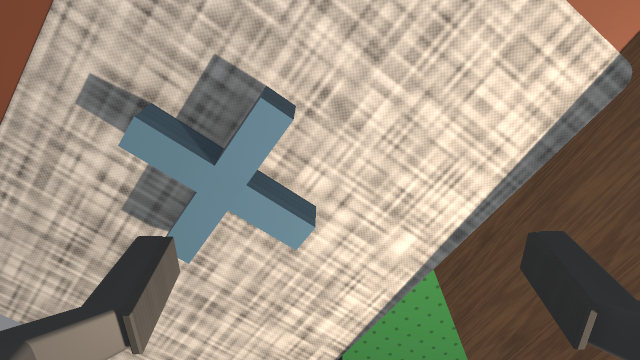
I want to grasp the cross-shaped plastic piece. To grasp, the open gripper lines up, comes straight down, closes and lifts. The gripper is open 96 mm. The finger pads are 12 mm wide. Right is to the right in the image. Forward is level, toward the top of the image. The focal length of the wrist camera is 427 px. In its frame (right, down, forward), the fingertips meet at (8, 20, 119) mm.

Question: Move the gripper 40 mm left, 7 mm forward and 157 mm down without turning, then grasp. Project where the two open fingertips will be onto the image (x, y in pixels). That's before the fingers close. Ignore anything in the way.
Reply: (187, 88) and (347, 86)

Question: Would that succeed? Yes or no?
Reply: No

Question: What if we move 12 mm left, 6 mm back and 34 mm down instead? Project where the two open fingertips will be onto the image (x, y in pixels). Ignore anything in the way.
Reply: (175, 209) and (445, 206)

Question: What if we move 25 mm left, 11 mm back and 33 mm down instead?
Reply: (140, 225) and (408, 221)

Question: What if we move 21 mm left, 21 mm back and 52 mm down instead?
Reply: (170, 221) and (405, 218)
